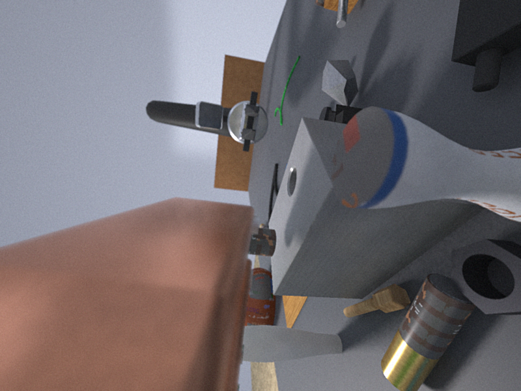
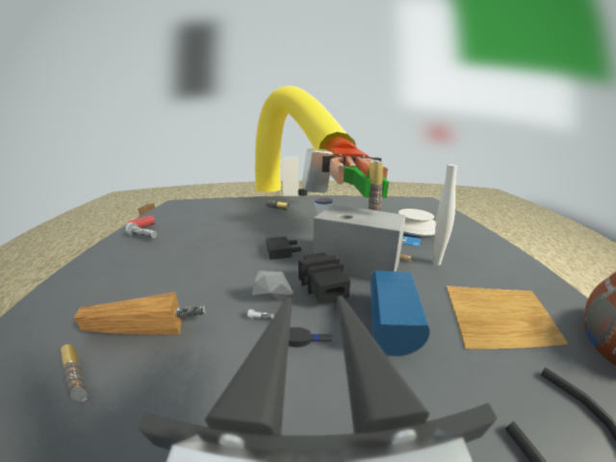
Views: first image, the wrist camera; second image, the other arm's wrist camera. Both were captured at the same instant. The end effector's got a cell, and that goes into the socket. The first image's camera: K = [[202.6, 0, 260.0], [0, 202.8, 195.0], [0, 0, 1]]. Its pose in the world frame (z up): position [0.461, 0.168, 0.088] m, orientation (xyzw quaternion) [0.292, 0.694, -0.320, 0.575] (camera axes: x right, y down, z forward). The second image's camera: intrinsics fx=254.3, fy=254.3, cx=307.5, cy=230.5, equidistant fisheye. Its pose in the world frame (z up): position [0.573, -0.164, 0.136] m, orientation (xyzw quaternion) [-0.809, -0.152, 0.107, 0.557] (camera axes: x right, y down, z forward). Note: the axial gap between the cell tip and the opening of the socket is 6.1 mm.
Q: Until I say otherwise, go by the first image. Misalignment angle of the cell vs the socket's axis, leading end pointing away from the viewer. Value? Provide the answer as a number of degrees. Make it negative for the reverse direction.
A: 1
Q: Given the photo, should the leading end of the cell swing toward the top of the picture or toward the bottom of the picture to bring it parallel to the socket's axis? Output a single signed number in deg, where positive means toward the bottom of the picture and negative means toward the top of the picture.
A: -2
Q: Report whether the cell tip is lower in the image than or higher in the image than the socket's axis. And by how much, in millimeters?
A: Lower, 33.8 mm
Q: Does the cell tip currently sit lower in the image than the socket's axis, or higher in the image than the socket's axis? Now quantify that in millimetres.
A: Lower, 33.8 mm
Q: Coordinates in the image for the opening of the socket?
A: (291, 181)
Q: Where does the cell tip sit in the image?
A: (273, 242)
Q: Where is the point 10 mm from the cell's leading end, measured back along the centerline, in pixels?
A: (254, 240)
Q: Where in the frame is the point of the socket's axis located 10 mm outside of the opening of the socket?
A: (273, 178)
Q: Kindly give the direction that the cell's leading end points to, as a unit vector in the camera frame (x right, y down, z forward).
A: [0.98, 0.14, 0.14]
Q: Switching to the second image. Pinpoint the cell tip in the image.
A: (374, 208)
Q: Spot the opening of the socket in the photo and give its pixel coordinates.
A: (345, 216)
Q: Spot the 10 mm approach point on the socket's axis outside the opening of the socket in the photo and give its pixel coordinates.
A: (346, 207)
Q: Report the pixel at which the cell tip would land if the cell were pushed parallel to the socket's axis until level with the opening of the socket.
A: (374, 214)
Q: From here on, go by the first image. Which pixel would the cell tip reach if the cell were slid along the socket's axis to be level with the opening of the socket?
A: (284, 243)
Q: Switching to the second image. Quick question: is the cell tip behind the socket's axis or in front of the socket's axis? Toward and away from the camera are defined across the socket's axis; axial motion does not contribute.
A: Behind
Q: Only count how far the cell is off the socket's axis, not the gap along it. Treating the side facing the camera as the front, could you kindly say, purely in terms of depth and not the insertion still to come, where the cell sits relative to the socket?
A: Behind it
